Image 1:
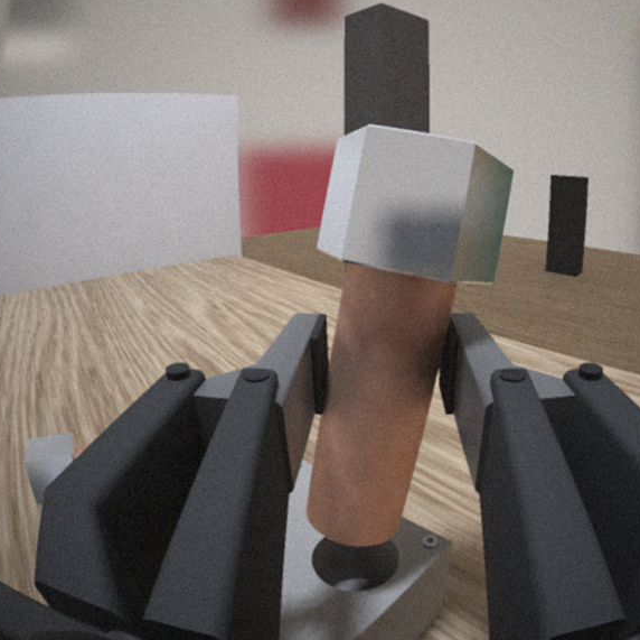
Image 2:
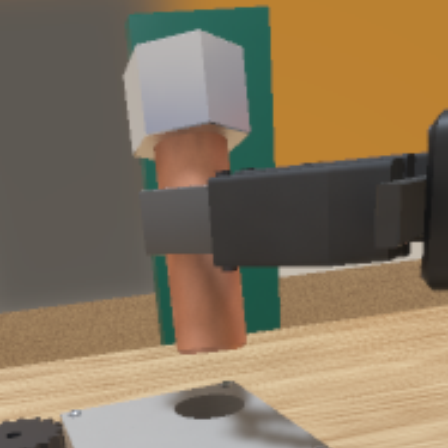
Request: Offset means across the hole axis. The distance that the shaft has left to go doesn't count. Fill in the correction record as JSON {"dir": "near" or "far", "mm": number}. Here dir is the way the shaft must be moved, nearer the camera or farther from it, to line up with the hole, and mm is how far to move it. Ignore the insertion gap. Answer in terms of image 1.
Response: {"dir": "far", "mm": 3.4}
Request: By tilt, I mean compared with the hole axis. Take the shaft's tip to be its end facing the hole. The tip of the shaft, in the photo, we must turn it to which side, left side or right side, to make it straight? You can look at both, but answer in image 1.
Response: right
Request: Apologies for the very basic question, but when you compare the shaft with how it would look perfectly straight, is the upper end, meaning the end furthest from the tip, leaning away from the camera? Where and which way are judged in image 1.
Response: Yes
